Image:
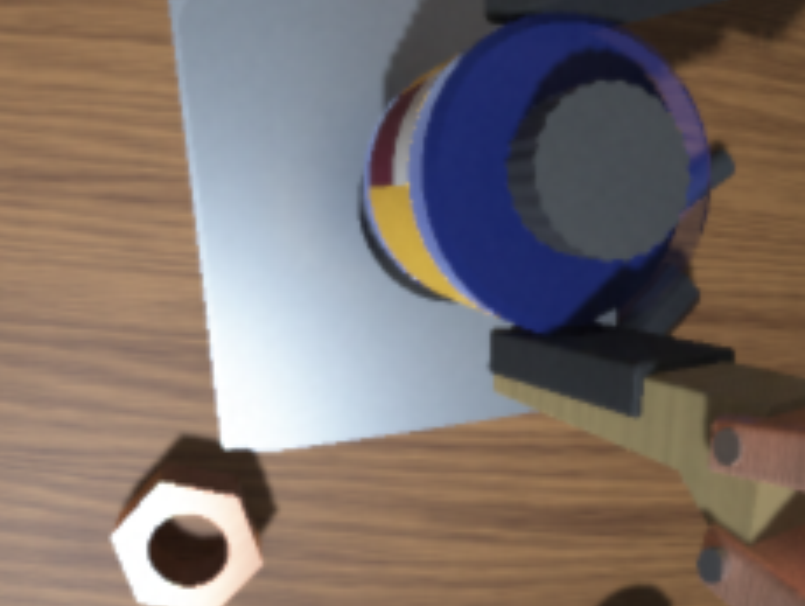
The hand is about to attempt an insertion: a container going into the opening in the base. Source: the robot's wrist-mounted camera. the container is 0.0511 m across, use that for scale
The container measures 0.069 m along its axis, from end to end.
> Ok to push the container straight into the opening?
No. Shift the container 0.0057 m right and 0.0046 m down in the image. Then guide it straight in.
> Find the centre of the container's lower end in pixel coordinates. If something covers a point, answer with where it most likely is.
[476, 181]
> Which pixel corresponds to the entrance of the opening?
[455, 202]
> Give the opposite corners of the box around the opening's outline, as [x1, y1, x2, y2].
[358, 103, 546, 302]
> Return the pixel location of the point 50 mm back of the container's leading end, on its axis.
[564, 174]
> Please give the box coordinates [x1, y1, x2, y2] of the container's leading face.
[371, 74, 574, 289]
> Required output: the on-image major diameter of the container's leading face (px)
215 px
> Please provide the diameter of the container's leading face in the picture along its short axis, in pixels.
201 px
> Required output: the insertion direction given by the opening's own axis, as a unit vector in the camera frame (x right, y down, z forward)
[0.03, -0.05, 1.00]
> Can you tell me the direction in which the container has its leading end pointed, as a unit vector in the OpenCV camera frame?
[0.03, -0.05, 1.00]
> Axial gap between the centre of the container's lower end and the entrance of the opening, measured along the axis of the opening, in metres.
Hard to tell at this size: about 0.0310 to 0.0540 m. A closer look would help.
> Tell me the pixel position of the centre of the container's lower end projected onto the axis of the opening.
[500, 203]
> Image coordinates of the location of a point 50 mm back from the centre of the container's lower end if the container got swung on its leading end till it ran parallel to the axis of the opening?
[564, 174]
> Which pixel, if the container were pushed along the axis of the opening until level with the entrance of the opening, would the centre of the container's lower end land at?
[434, 184]
